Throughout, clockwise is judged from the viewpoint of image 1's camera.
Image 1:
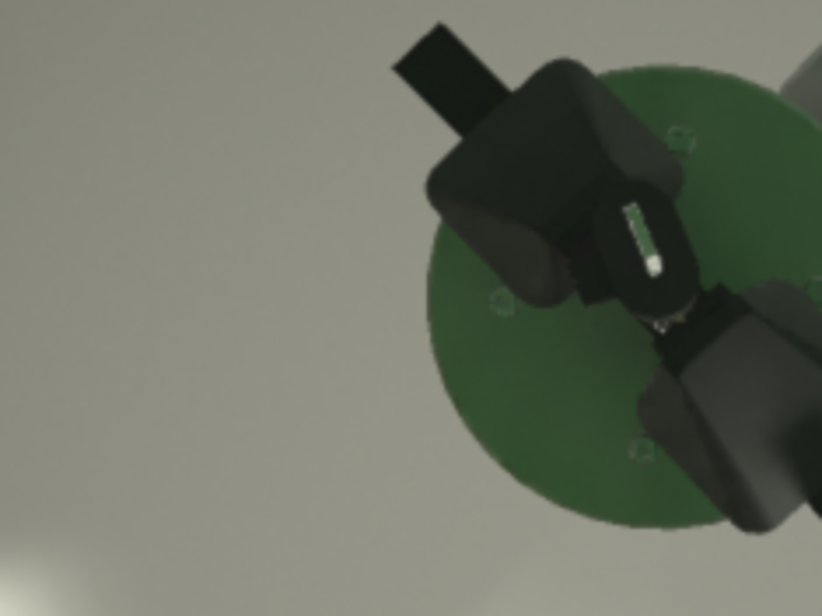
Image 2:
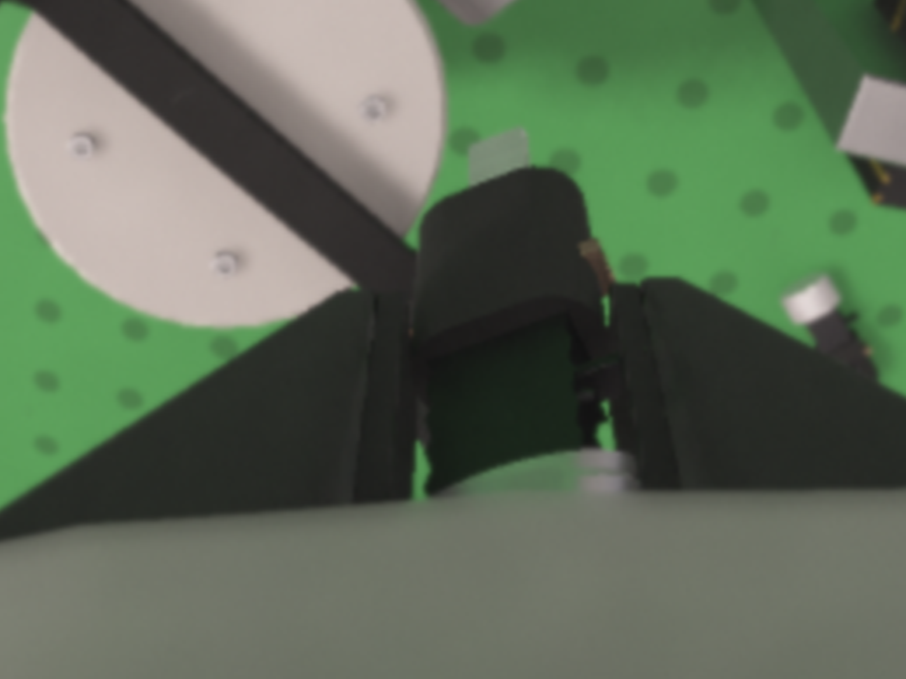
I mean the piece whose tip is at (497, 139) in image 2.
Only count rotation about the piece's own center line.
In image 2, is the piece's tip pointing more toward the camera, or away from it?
away
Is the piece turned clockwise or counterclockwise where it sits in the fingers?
clockwise
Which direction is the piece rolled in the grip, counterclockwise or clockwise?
clockwise
